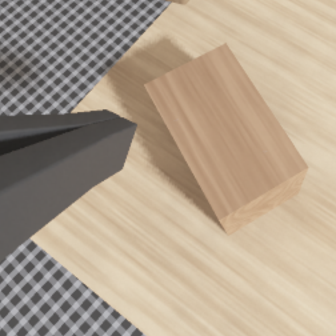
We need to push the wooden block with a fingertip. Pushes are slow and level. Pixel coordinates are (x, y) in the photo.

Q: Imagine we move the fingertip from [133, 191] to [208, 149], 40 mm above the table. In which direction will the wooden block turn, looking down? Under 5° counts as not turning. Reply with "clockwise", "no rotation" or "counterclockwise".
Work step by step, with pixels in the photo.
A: In the photo, it goes mostly right.
The center of mass is at [227, 143].
The push's line passes through the center of mass.
Pushing right, through the center of mass, slides it with almost no turn.
Answer: no rotation
